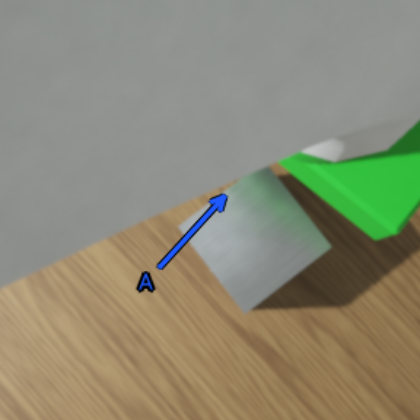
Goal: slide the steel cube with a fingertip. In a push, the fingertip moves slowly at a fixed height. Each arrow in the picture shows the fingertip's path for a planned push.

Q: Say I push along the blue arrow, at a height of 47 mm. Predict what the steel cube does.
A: It slides, and turns clockwise by about 40° (seen from above).
